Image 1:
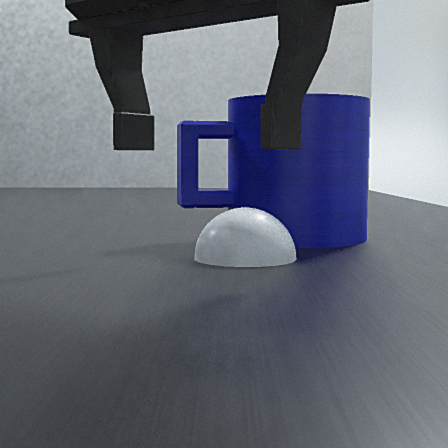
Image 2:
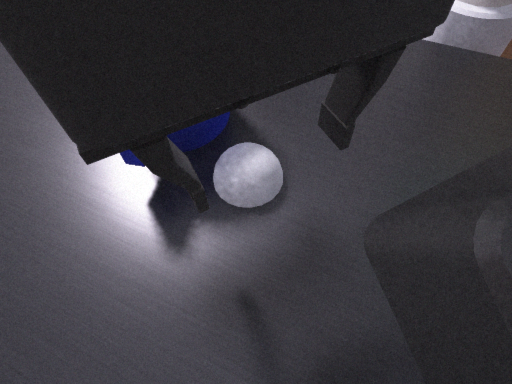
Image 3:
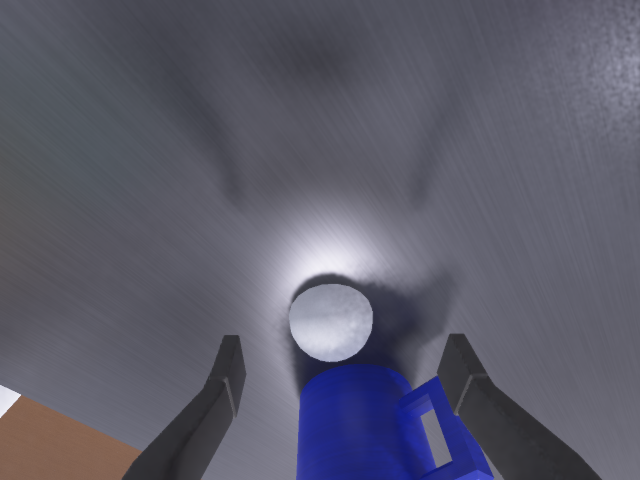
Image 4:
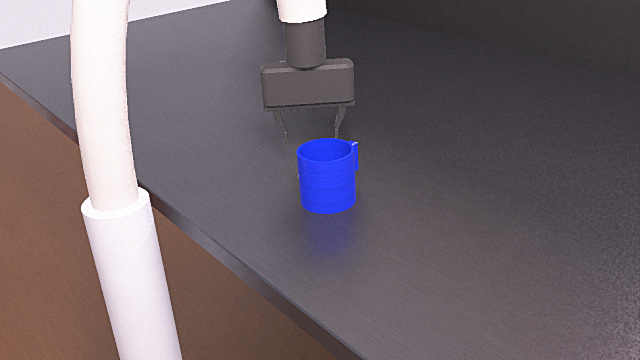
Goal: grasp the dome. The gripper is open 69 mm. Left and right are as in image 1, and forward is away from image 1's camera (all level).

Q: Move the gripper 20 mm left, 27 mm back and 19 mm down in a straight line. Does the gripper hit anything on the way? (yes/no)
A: no
